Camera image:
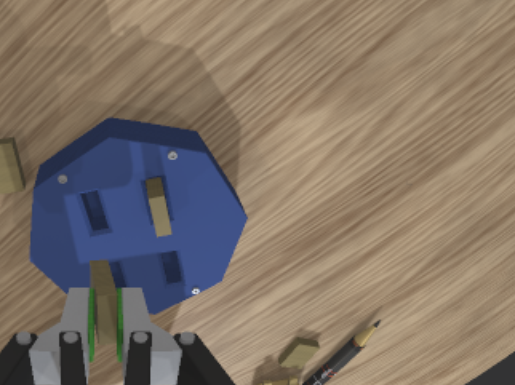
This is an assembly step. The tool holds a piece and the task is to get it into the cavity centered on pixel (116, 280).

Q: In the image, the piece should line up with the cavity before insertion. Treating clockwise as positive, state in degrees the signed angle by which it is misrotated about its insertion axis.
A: +14°

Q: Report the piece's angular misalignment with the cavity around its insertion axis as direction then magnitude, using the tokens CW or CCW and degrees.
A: CW 14

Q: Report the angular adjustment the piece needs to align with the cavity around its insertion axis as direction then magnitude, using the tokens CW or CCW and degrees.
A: CCW 14

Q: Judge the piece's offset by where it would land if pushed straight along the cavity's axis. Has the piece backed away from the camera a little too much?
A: No

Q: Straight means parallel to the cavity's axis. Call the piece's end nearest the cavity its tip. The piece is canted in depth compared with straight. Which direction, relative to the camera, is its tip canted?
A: Away from the camera

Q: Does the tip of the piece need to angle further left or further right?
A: Further right

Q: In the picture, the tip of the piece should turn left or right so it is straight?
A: right

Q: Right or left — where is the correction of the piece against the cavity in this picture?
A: Right

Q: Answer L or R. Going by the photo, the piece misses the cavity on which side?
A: L

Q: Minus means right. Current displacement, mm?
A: 7.9 mm
